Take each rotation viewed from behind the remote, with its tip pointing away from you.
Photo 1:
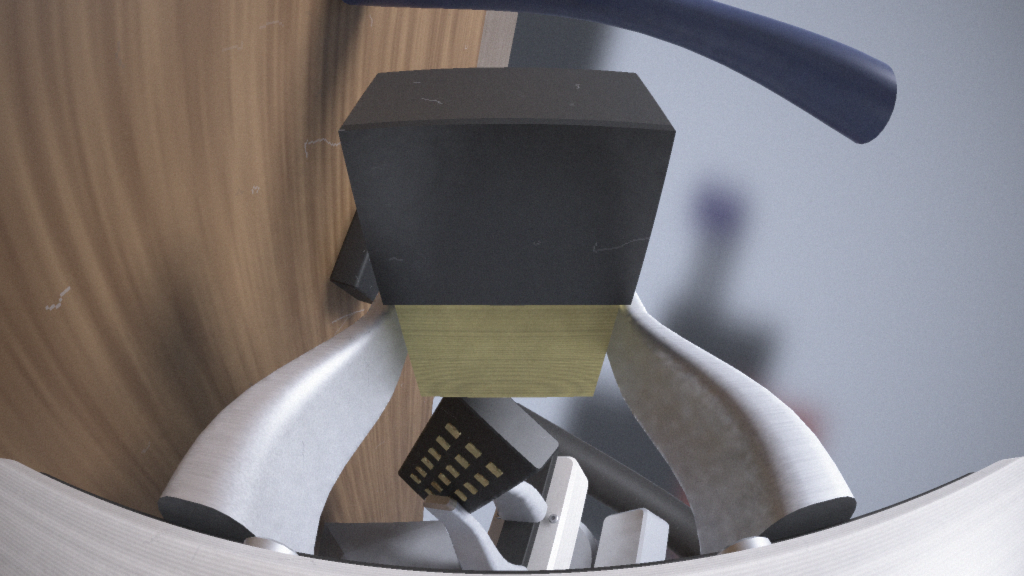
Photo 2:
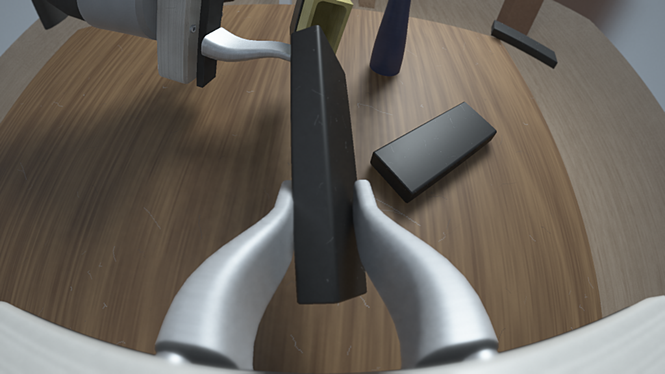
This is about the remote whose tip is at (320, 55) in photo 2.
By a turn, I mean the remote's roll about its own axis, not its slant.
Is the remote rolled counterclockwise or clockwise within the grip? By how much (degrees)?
Counterclockwise, 20.3°
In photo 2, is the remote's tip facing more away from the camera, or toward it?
Away
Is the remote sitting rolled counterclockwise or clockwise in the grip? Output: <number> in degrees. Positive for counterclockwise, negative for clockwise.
20.3
